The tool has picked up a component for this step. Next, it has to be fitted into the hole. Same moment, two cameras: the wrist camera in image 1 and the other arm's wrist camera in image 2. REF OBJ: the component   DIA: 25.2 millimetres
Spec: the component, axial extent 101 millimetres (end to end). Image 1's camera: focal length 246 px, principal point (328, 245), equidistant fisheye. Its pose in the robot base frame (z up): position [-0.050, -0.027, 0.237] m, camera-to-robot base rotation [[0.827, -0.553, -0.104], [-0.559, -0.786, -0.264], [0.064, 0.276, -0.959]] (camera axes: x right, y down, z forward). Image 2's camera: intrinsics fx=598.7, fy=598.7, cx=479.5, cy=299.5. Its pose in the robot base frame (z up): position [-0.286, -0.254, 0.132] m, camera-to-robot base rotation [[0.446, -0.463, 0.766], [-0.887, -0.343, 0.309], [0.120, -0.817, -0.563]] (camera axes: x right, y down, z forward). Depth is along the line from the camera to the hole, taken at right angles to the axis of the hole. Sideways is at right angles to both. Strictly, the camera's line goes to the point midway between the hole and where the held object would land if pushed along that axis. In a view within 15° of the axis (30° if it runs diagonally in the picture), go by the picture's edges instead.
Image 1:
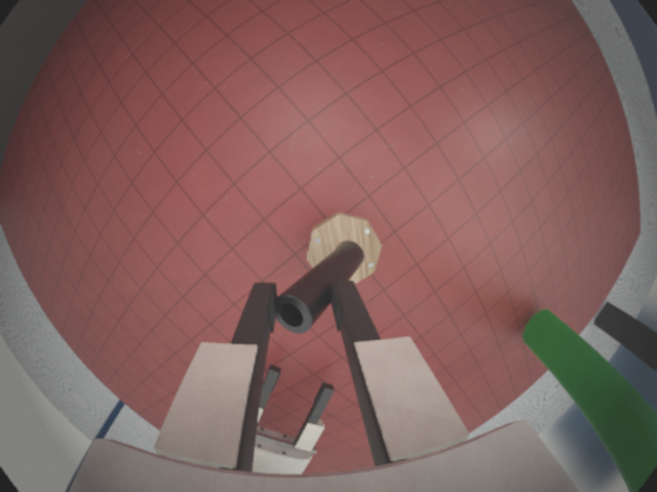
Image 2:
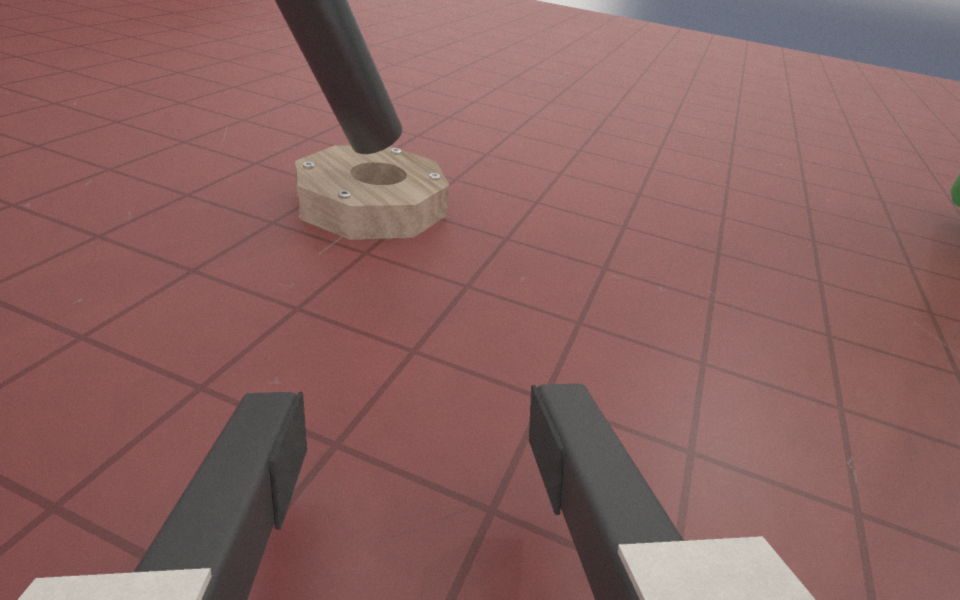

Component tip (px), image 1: (350, 255)
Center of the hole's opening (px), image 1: (347, 253)
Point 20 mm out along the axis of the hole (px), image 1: (350, 260)
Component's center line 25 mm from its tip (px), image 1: (340, 265)
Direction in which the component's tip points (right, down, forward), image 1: [0.39, -0.29, 0.87]
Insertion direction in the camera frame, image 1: [-0.06, -0.28, 0.96]
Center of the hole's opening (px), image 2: (378, 173)
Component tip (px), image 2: (376, 136)
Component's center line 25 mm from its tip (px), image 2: (354, 88)
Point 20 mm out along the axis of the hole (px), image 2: (379, 131)
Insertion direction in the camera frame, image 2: [-0.12, 0.82, 0.56]
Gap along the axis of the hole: 16 mm
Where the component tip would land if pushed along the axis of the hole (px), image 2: (376, 170)
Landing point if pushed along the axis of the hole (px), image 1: (348, 249)

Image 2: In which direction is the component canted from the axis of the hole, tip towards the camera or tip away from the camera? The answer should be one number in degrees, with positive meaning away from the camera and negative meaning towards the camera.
13

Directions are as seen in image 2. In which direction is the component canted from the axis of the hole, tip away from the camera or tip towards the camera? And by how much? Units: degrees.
13° away

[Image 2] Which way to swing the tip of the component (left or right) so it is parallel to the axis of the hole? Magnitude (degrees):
24° left

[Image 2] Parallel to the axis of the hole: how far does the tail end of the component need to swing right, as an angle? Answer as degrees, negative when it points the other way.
24

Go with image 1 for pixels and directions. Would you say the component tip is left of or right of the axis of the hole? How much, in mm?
2 mm right
